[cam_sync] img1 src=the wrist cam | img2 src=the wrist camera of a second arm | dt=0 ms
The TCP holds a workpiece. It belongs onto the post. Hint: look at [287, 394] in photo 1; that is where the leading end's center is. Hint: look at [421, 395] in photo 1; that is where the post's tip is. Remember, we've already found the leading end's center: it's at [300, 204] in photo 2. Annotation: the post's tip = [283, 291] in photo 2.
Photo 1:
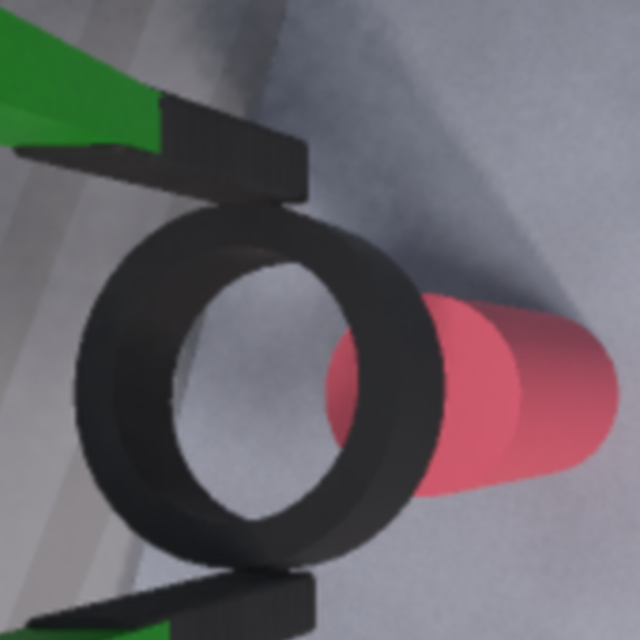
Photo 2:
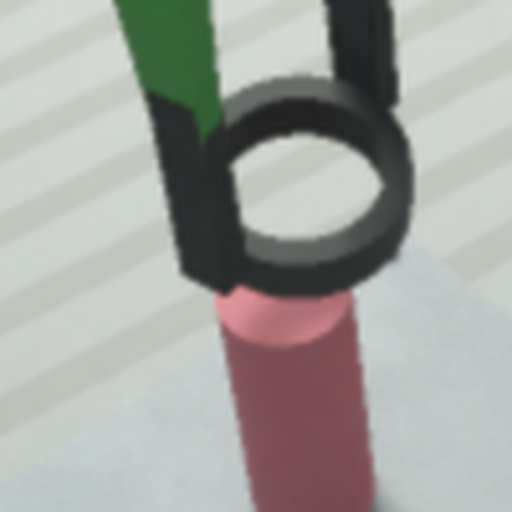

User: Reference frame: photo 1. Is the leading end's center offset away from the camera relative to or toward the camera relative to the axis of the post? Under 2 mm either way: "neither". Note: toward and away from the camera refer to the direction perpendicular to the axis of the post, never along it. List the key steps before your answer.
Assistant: Photo 1: leading end at [287, 394], post at [421, 395]
Photo 2: leading end at [300, 204], post at [283, 291]
Let g be the gap along the axis, d the offset away from photo 1's camera, and s the offset downward in photo 1
s ≈ -0.3 mm
In photo 1 it looks 11.3 mm out along the axis: 0.3 g + 0.95 d = 11.3
In photo 2 it looks 10.9 mm out along the axis: 0.66 g - 0.49 d + 0.57 s = 10.9
Solving: g = 20.7 mm, d = 5.3 mm
Final answer: away
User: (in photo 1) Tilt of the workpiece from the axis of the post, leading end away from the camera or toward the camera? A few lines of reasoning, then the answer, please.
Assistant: If it were straight, the workpiece would be seen about 22° from end-on
It's seen about 30° from end-on
Its rear end leans 30 - 22 = 8° away from the camera, so its leading end points toward the camera
Final answer: toward
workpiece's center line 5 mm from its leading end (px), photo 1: [256, 388]
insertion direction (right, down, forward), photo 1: [0.15, -0.06, 0.99]
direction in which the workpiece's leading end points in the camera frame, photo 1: [0.28, 0.04, 0.96]
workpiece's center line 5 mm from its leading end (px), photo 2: [298, 182]
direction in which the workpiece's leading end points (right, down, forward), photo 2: [0.05, 0.65, 0.76]
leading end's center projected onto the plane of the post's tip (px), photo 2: [314, 306]
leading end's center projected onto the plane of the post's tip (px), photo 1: [368, 393]
